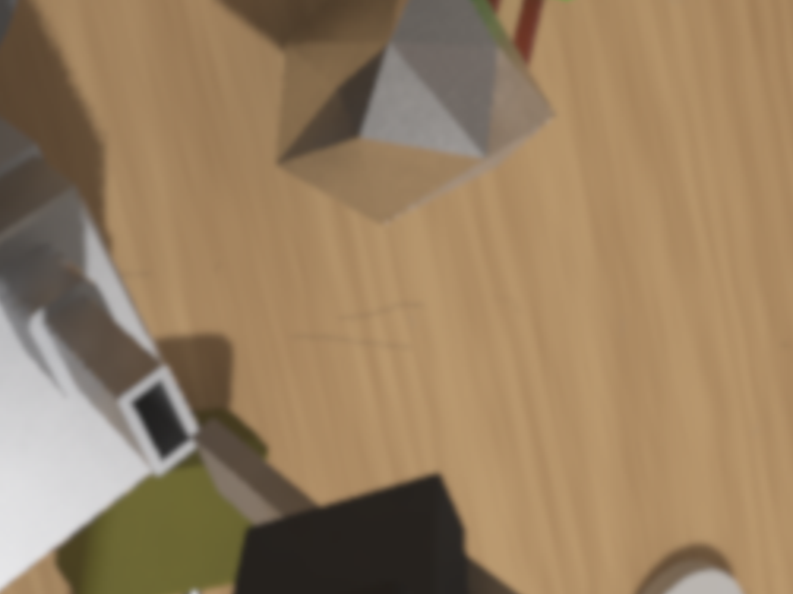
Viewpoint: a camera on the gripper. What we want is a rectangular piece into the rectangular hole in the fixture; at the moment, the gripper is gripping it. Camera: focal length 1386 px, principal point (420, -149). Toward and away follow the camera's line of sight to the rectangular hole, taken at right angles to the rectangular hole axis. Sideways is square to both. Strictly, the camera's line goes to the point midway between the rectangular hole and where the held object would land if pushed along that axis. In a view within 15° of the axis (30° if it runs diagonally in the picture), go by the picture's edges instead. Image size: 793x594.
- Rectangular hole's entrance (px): (161, 420)
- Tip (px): (216, 454)
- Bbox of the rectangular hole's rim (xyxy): [130, 379, 191, 462]
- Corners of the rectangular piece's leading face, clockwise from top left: (190, 436), (213, 417), (241, 473), (219, 492)
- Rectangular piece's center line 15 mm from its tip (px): (273, 504)
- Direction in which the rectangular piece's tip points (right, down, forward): [-0.58, -0.04, 0.81]
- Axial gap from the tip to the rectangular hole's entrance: 13.3 mm
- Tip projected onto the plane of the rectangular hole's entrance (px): (173, 413)

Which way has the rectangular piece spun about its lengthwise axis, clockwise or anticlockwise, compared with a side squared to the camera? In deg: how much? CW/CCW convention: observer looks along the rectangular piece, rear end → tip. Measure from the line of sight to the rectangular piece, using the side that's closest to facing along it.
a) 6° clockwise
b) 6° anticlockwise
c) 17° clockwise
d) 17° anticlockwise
c

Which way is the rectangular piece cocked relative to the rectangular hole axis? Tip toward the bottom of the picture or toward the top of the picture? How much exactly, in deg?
Down, 2°

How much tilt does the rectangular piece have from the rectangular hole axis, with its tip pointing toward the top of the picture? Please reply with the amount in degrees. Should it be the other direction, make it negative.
-2

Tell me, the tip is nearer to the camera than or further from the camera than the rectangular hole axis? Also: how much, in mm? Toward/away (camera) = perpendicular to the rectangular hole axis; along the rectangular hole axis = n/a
Further, 0.7 mm

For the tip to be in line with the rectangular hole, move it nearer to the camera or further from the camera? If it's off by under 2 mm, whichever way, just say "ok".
ok
